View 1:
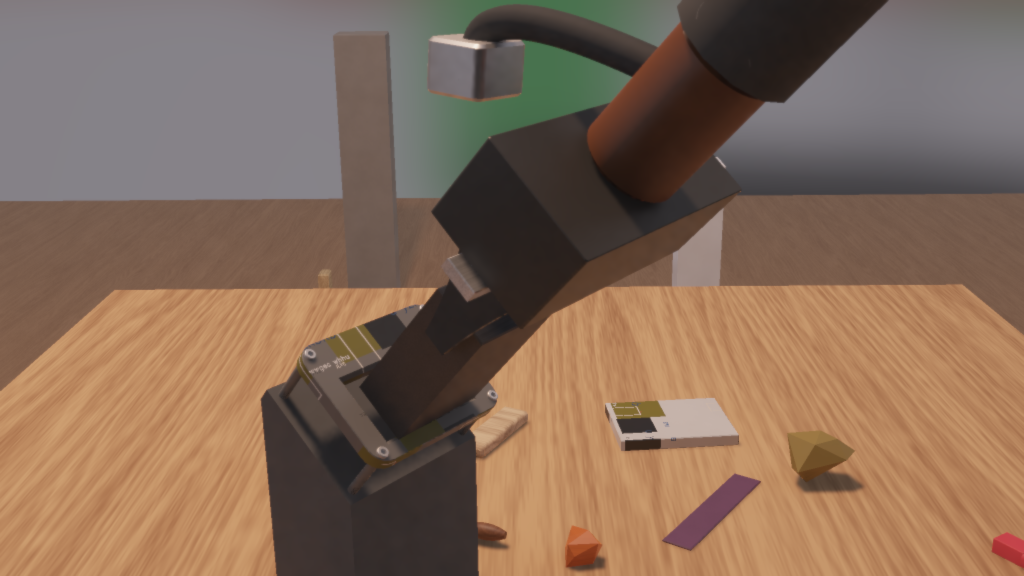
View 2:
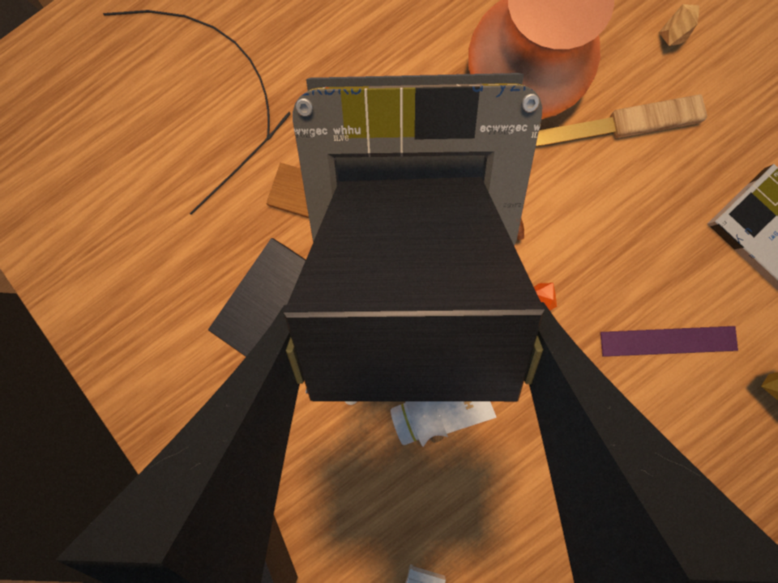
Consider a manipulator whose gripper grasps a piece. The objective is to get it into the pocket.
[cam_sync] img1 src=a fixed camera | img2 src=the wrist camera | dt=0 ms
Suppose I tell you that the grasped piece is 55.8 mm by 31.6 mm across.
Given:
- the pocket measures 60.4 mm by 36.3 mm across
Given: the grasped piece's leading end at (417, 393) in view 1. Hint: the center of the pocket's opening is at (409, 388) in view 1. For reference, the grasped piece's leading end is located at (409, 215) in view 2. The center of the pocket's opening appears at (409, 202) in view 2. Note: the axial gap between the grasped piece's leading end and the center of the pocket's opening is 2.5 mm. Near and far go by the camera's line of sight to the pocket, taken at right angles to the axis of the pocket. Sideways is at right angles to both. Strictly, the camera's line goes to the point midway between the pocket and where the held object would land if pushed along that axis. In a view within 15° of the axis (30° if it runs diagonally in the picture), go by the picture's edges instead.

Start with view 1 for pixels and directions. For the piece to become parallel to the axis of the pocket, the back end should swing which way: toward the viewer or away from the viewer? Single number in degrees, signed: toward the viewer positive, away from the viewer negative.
-1.3
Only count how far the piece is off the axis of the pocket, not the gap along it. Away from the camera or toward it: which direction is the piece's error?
Toward the camera.
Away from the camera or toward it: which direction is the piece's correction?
Away from the camera.
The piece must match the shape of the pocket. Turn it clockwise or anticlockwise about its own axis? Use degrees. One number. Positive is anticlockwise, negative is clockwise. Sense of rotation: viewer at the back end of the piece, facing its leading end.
-1.2
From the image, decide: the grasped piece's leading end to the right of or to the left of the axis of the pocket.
Right
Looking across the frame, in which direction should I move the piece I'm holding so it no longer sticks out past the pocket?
To the left.
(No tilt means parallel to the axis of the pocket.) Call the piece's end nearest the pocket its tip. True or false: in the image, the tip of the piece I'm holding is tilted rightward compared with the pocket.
False
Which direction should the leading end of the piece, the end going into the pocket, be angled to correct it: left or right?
right
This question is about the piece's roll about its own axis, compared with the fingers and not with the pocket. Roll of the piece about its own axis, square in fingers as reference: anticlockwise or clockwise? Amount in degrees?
0.0°
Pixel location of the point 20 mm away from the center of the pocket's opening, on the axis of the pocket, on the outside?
(427, 365)
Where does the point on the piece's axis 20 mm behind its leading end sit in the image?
(436, 371)
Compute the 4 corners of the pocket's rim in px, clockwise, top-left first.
(343, 379), (429, 343), (471, 397), (388, 439)
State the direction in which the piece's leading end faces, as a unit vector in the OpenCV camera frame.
[-0.51, 0.59, 0.63]
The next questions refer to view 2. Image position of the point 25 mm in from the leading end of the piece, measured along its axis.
(410, 245)
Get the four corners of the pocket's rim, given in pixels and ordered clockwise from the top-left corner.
(332, 159), (488, 156), (477, 241), (342, 242)
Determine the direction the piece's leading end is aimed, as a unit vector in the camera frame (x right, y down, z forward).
[0.03, -0.61, 0.79]
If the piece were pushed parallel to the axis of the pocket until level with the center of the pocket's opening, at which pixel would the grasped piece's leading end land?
(409, 213)
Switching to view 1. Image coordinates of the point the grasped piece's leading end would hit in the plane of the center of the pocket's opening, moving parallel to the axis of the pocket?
(415, 396)
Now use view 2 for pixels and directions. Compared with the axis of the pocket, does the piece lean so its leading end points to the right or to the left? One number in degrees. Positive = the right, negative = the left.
0.8
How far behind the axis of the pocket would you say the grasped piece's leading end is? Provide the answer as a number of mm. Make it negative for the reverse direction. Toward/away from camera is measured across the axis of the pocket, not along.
4.7
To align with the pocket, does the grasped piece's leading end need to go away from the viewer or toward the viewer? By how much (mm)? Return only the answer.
4.7 mm toward
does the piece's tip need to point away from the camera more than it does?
yes
